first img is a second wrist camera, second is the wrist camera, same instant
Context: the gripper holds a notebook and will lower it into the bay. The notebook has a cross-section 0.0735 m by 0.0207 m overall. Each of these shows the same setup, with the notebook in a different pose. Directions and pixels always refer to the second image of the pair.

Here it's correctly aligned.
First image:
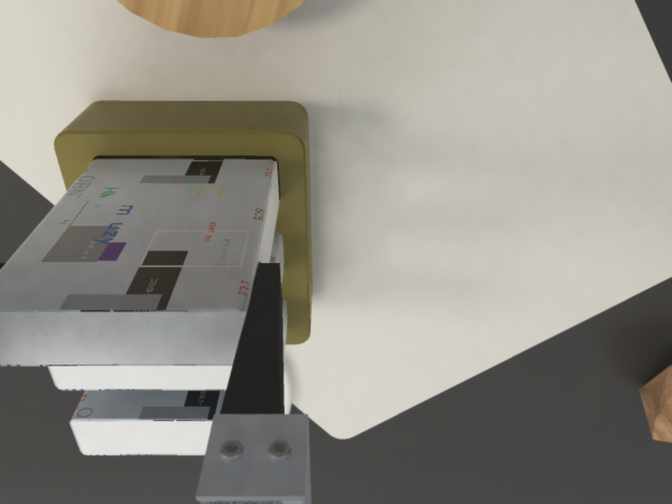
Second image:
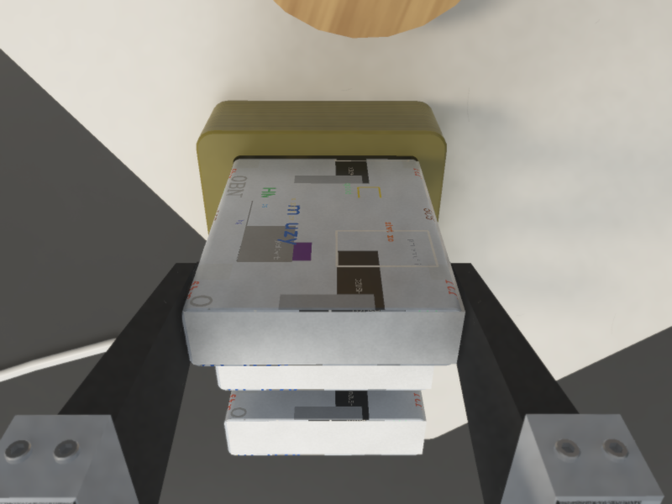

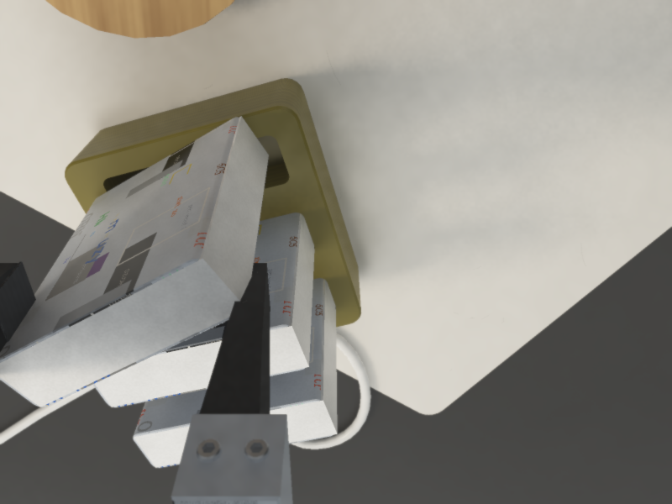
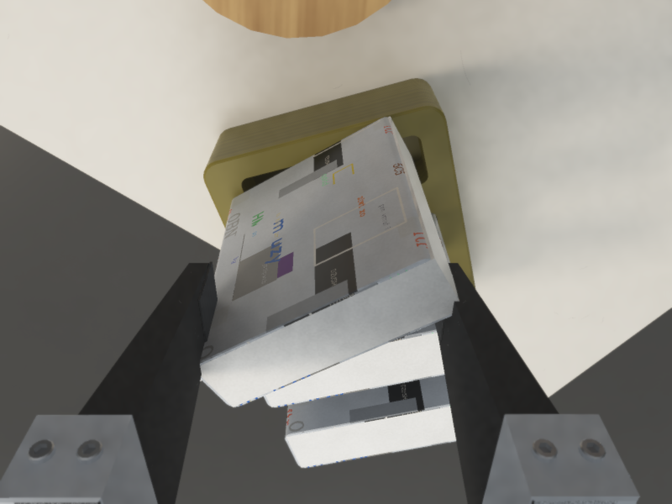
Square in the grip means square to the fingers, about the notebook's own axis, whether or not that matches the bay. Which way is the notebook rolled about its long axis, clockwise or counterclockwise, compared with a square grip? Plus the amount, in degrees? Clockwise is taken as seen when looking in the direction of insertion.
counterclockwise, 30 deg
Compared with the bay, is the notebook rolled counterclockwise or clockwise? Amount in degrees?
counterclockwise, 14 deg
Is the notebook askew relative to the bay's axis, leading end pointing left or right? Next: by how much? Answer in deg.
left, 2 deg
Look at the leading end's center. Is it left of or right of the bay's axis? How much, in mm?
left, 6.4 mm
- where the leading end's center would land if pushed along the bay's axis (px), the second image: (318, 178)
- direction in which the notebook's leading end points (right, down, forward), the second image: [-0.04, -0.56, 0.83]
